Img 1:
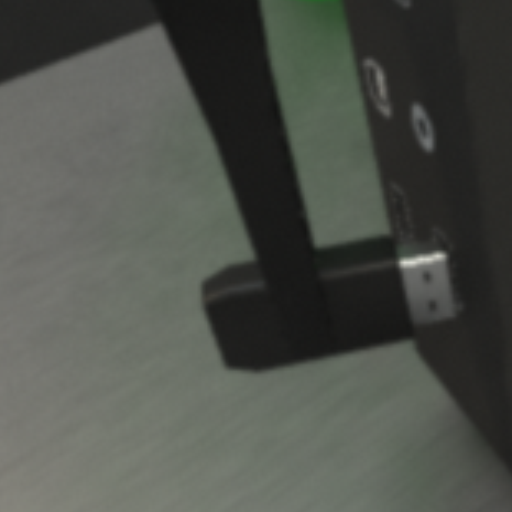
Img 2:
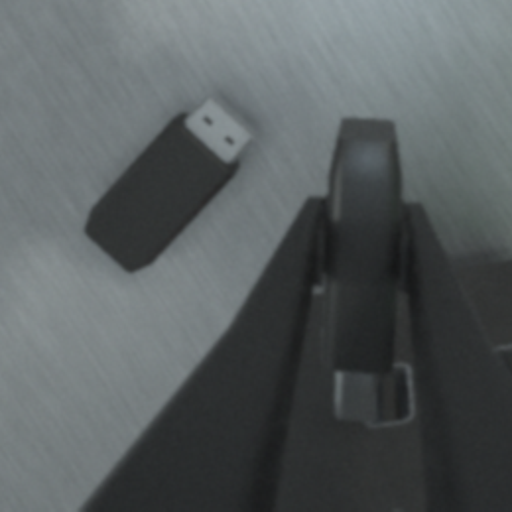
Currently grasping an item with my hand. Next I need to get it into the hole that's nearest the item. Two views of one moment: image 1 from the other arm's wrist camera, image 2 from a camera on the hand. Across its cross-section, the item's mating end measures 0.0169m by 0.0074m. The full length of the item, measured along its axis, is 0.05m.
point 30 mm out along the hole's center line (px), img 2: (354, 241)
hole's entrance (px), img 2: (387, 393)
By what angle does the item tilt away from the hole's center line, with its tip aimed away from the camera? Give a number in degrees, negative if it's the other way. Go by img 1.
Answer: -12
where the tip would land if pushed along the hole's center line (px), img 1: (457, 274)
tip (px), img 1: (448, 277)
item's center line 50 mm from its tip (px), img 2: (367, 129)
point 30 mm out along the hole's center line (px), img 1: (320, 315)
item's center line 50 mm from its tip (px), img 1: (214, 325)
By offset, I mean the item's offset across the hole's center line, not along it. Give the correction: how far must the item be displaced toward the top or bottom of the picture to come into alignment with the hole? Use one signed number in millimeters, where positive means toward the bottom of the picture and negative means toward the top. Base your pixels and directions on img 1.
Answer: -2 mm
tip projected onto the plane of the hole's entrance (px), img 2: (358, 403)
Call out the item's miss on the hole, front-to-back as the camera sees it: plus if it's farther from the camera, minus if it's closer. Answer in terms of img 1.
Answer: -6 mm
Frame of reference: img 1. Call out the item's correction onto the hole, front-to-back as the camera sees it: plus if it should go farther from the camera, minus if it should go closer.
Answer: +6 mm
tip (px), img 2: (356, 393)
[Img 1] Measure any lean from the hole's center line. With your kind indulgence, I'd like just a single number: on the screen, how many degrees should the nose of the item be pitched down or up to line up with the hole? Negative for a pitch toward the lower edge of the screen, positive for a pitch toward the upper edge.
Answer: +8°
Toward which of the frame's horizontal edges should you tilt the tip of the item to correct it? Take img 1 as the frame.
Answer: Toward the top edge
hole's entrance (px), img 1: (447, 269)
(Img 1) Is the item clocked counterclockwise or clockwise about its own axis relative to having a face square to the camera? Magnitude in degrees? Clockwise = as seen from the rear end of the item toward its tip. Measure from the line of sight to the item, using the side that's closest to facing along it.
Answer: clockwise, 33°
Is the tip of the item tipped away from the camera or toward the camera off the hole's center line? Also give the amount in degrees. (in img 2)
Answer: away, 2°
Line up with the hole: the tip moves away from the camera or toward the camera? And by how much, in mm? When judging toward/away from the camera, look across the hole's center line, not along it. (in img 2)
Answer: away, 1 mm
